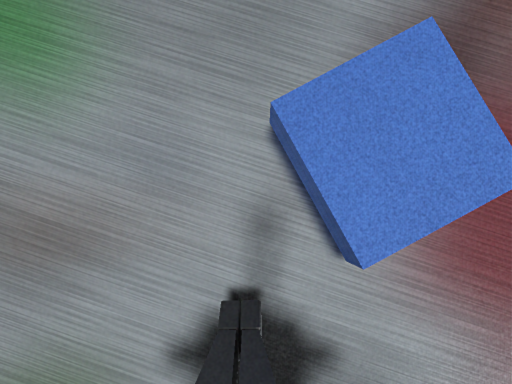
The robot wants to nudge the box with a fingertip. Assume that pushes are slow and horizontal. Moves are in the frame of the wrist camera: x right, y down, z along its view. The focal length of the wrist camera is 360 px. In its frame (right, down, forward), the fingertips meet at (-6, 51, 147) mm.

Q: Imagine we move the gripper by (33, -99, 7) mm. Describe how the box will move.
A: It slides, and turns clockwise by about 30° (seen from above).
